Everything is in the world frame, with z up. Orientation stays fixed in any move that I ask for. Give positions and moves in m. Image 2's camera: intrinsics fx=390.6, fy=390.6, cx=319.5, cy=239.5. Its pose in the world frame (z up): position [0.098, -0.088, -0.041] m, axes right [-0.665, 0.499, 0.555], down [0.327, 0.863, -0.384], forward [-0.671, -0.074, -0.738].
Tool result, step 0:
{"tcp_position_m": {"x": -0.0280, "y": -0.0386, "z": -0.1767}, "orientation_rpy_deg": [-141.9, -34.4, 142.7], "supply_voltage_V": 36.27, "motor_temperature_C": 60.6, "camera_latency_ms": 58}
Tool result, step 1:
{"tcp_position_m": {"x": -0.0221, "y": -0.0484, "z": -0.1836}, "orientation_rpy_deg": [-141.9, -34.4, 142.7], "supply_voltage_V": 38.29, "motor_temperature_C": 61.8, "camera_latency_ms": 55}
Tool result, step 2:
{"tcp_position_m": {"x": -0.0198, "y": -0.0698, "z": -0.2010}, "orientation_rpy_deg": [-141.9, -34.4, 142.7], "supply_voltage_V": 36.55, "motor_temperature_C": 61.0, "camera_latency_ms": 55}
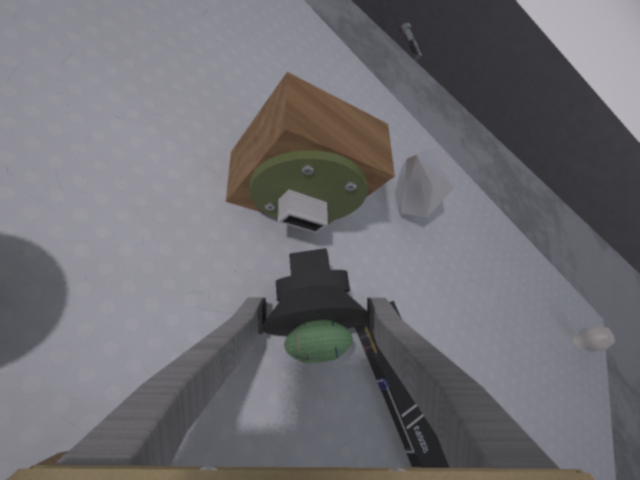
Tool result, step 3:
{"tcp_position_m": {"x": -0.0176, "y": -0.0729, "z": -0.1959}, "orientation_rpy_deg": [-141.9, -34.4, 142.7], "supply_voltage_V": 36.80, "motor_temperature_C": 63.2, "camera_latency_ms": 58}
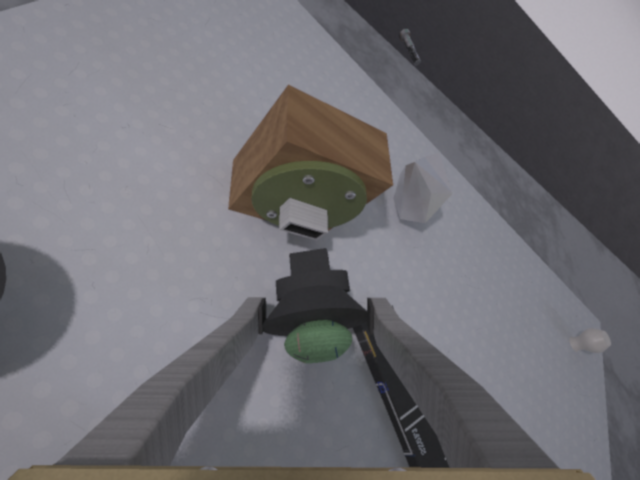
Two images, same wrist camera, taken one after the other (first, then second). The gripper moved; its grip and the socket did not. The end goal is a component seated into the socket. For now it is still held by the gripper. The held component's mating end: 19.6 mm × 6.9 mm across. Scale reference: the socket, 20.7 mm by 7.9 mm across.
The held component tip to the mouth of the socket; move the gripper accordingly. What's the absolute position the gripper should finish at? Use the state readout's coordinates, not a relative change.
{"x": -0.0231, "y": -0.0845, "z": -0.1971}
